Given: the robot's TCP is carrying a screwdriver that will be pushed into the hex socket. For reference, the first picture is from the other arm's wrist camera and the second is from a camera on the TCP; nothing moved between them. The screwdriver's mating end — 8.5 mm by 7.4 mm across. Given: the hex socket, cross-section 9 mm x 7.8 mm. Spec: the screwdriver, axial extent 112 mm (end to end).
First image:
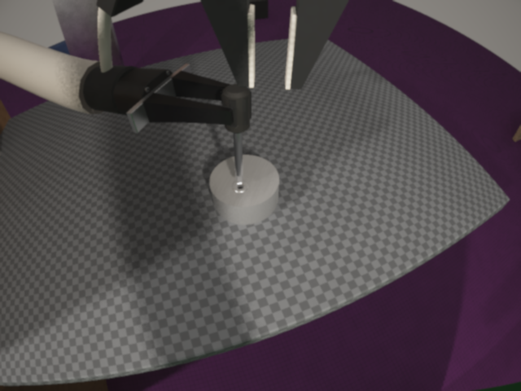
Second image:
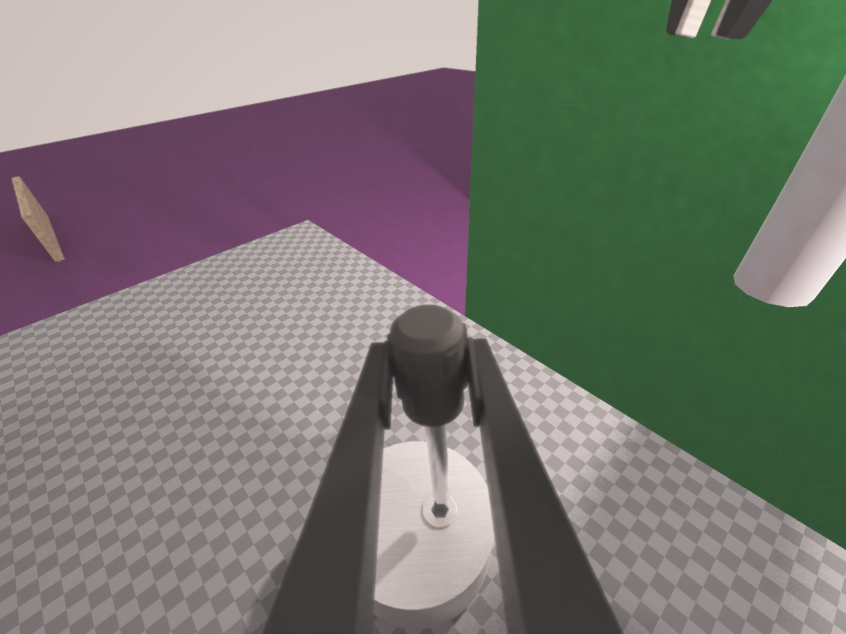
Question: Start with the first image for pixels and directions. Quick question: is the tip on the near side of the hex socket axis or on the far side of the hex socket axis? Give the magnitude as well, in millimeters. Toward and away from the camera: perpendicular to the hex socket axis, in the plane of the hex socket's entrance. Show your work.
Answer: The first image: tip at (239, 179), hex socket at (240, 186)
The second image: tip at (441, 496), hex socket at (439, 509)
Let g be the gap along the axis, d the offset away from the first image's camera, and s the offset to the right in the first image
s ≈ 0.1 mm
In the first image it looks 6.8 mm out along the axis: 0.65 g + 0.76 d = 6.8
In the second image it looks 5.5 mm out along the axis: 0.4 g - 0.46 d + 0.79 s = 5.5
Solving: g = 12.0 mm, d = -1.3 mm
So: near side, 1.3 mm

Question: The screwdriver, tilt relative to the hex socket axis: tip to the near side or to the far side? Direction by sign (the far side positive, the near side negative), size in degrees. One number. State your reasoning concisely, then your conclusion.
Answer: If it were straight, the screwdriver would be seen about 42° from end-on
It's seen about 43° from end-on
Its rear end leans 43 - 42 = 1° to the far side, so its tip points to the near side
So: -1
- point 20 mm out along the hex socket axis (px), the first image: (238, 174)
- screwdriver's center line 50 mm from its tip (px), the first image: (238, 144)
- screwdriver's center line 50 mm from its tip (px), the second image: (436, 437)
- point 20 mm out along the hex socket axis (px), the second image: (439, 490)
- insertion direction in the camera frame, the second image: [0.04, 0.76, 0.64]
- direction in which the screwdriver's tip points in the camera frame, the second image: [0.07, 0.78, 0.62]
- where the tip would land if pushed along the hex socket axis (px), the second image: (441, 507)
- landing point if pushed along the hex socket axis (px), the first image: (240, 186)
